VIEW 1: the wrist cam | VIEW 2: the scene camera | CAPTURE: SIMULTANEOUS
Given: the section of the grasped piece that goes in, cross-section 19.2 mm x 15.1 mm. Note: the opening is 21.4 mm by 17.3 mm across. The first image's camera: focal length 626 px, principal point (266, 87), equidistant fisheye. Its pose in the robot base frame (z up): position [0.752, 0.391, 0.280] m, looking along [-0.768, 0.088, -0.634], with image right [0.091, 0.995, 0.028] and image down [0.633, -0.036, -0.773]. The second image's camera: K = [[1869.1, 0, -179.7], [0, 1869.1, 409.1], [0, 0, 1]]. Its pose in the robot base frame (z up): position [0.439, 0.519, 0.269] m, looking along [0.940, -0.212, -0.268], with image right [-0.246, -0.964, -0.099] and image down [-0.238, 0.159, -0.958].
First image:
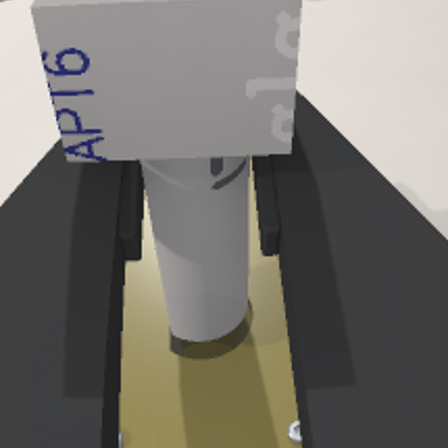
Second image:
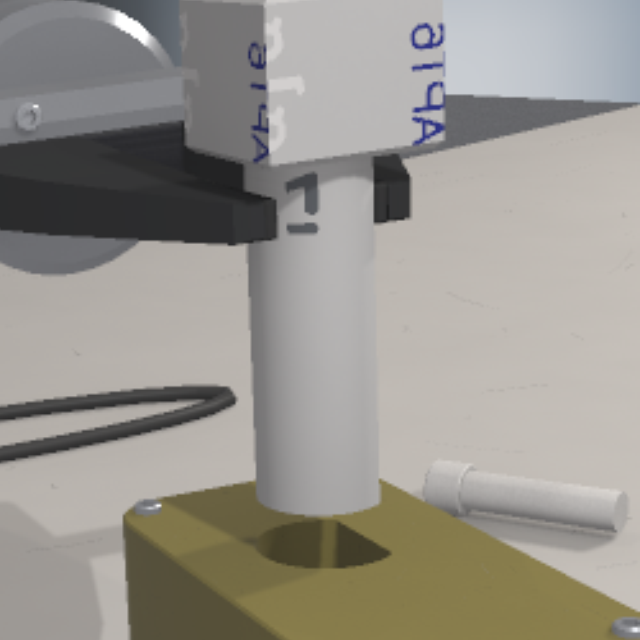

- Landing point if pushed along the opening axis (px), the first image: (201, 317)
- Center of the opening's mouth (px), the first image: (201, 314)
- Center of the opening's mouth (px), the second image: (325, 543)
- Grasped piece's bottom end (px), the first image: (199, 298)
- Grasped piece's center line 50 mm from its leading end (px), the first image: (181, 109)
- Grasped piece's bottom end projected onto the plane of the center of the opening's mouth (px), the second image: (322, 541)
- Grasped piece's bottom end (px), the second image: (320, 494)

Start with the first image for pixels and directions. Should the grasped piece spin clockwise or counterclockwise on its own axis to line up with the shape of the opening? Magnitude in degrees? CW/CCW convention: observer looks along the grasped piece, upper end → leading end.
0 degrees

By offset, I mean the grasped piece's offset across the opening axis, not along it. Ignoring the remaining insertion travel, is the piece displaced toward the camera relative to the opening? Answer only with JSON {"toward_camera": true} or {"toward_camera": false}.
{"toward_camera": true}

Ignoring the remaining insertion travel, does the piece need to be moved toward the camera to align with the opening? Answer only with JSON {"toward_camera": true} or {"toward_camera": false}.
{"toward_camera": false}

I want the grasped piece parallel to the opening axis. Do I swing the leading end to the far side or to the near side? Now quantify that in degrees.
0 degrees
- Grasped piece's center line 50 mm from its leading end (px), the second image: (311, 171)
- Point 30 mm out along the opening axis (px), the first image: (192, 226)
